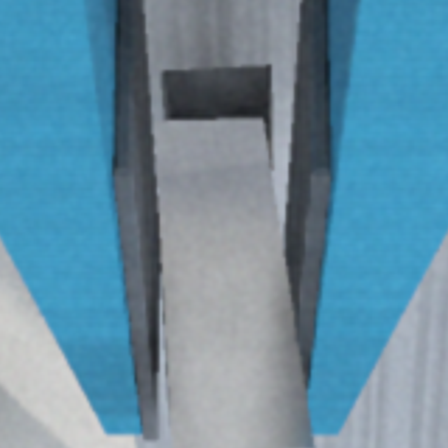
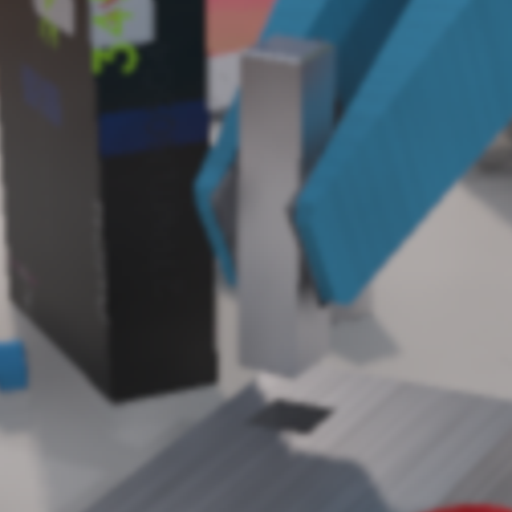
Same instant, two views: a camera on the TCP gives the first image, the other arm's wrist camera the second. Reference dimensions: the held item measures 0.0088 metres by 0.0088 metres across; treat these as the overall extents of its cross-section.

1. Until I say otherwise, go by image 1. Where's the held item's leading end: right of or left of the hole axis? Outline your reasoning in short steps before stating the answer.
Tip at [208, 169], hole at [218, 122]
Gap along the axis ≈ 7.6 mm
Pushed straight in, it lands at [207, 124]
Its miss has a component of 11.1 px left
Scale that way ≈ 11.66 px/mm
Offset = 11.1 / 11.66 = 1.0 mm
So: left
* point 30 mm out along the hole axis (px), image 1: [225, 323]
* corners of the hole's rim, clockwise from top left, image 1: [160, 70], [271, 64], [273, 171], [168, 176]
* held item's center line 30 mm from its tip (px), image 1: [230, 388]
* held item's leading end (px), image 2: [283, 362]
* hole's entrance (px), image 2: [291, 416]
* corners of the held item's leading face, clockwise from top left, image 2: [242, 366], [272, 346], [323, 359], [294, 379]
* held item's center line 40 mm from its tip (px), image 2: [287, 70]
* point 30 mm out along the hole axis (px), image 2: [286, 201]
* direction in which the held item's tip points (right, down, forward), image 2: [0.01, 0.93, 0.36]
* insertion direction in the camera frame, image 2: [0.04, 0.94, 0.34]
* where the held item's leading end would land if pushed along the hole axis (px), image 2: [284, 415]

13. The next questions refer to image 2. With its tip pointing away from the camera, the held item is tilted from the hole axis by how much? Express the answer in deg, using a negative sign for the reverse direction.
+1
